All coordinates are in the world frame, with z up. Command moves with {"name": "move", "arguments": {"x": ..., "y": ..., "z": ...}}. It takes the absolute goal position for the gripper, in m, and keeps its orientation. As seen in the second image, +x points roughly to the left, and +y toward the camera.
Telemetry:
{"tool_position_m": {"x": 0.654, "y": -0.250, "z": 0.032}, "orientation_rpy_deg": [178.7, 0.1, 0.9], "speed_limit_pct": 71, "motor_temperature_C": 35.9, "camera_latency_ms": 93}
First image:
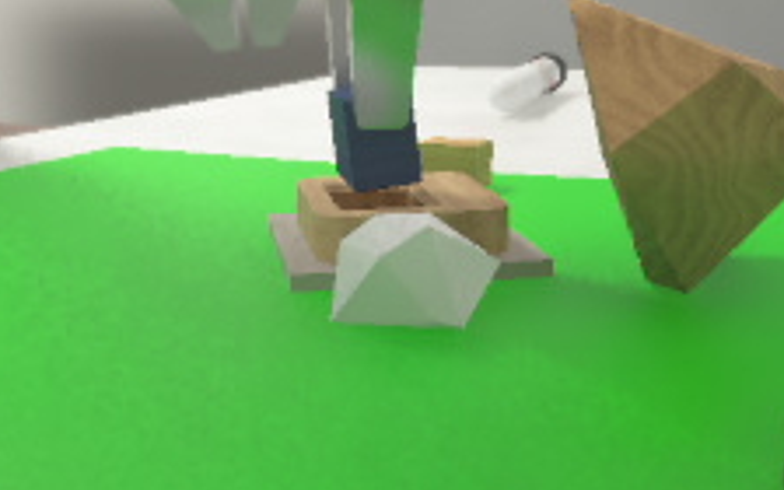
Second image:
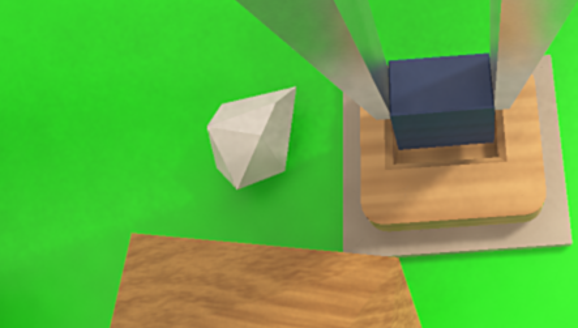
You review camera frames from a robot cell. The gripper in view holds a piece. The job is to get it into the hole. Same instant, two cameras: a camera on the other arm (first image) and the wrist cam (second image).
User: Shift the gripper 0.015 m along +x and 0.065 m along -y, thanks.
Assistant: {"name": "move", "arguments": {"x": 0.669, "y": -0.315, "z": 0.032}}

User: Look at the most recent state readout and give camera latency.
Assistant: 93 ms
